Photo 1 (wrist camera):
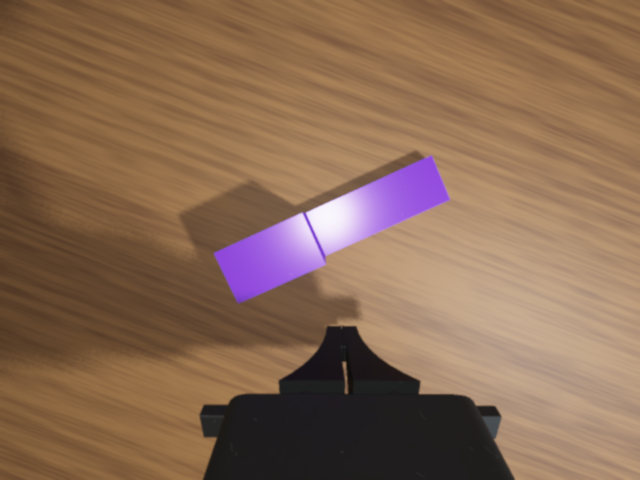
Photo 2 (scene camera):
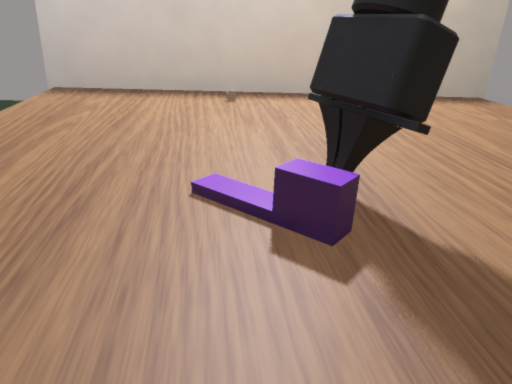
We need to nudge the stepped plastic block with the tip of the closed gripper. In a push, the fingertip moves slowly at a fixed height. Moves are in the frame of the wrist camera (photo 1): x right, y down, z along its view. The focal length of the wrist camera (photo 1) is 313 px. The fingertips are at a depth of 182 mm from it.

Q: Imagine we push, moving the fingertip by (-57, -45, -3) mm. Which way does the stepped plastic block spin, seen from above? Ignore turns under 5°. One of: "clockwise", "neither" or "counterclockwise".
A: clockwise
